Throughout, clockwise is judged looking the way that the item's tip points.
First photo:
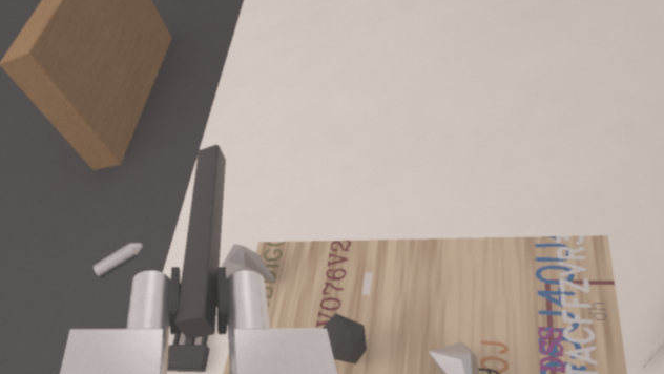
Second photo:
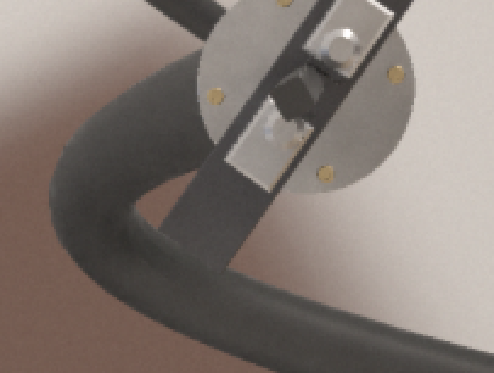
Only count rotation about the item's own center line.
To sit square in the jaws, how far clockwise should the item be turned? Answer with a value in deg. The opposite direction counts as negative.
24.9
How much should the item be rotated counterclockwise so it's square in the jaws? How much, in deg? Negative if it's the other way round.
-24.9
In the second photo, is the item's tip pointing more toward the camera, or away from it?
Toward
